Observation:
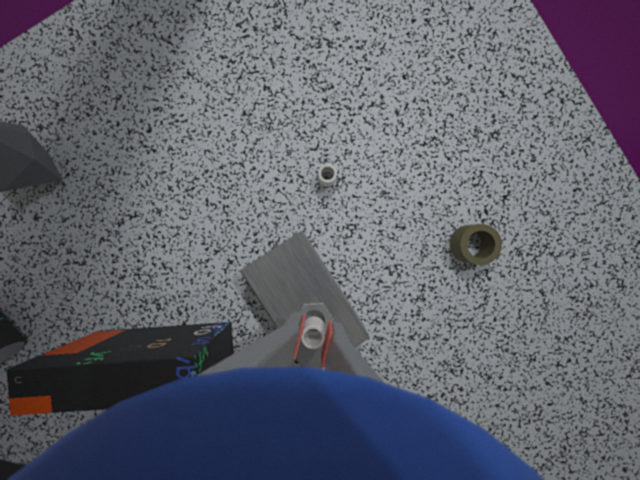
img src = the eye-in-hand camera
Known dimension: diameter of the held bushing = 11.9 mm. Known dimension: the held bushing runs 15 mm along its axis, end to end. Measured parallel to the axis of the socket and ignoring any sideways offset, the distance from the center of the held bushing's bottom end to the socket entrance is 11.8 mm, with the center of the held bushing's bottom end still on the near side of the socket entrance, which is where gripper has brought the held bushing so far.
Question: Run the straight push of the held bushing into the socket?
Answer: Yes. It's lined up and straight, so guide it straight in.
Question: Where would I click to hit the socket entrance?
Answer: (314, 320)
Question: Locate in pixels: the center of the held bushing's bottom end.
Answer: (313, 327)
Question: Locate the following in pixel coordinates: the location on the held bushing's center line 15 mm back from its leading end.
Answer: (313, 337)
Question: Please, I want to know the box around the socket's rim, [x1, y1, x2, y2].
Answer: [303, 309, 324, 331]
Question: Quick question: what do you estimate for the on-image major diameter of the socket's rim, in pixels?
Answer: 22 px
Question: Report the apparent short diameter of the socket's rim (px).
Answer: 21 px
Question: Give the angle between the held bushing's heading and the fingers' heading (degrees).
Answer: 0°
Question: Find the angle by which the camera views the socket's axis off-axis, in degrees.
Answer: 17°
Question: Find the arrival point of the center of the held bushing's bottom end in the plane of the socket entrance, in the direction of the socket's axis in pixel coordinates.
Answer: (314, 321)
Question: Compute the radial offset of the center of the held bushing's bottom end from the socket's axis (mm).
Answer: 0.3 mm
